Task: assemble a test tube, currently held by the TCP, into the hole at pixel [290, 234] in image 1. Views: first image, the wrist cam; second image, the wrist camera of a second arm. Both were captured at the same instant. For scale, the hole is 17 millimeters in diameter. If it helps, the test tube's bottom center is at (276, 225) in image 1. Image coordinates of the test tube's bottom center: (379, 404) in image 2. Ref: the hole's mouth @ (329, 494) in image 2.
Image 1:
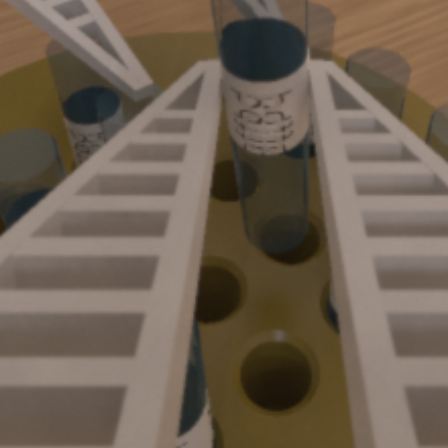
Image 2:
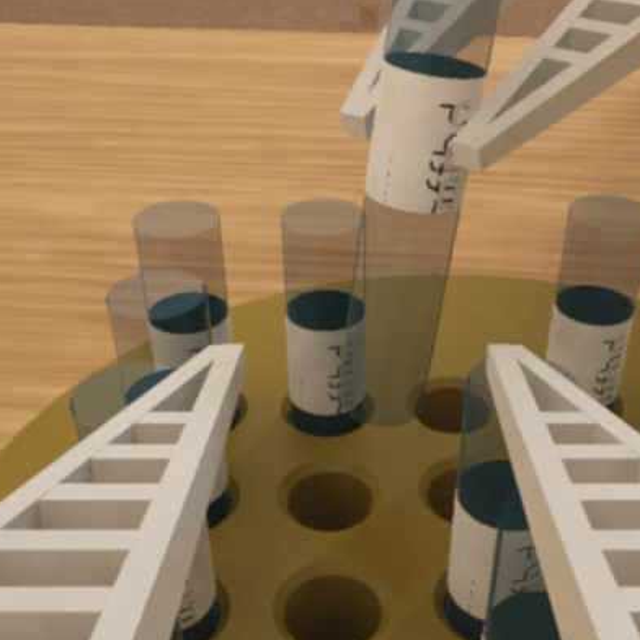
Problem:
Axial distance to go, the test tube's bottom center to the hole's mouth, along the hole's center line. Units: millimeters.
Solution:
17.6 mm
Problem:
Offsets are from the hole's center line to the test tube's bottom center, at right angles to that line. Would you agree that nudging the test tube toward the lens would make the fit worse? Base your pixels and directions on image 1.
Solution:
Yes
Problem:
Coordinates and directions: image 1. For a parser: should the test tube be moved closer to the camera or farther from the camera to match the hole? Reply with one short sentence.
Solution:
It should be moved farther from the camera.
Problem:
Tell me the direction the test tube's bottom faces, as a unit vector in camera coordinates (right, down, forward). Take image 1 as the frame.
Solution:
[0.05, 0.66, 0.75]
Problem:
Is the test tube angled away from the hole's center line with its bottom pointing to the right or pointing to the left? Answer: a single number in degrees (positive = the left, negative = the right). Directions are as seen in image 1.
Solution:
-2
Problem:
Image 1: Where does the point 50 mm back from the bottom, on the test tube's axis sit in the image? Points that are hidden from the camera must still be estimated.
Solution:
(266, 95)
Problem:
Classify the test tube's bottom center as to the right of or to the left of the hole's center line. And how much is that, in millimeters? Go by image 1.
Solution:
left, 3.7 mm
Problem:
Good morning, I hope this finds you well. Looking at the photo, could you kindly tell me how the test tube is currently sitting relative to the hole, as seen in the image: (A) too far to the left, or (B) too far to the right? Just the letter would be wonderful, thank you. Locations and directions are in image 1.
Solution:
A
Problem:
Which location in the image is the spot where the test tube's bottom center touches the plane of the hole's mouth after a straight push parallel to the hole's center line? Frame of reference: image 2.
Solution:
(377, 474)
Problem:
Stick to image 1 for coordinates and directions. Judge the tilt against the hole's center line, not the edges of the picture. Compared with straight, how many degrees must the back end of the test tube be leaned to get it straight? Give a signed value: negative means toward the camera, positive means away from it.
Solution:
+8°
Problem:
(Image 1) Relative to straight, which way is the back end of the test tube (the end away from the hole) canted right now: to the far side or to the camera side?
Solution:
Camera side
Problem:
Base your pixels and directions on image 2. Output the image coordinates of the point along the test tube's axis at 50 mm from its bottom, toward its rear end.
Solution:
(421, 146)
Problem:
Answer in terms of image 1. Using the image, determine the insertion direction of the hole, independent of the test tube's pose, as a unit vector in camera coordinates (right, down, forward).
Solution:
[0.00, 0.76, 0.66]
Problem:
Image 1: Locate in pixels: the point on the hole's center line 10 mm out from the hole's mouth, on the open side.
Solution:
(290, 211)
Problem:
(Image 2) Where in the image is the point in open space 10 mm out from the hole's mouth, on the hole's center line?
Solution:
(328, 455)
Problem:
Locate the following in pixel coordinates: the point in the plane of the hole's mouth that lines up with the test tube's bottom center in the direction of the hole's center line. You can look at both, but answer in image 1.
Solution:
(275, 266)
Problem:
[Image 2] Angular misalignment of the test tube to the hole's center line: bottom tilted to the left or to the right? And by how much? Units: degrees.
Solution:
left, 7°
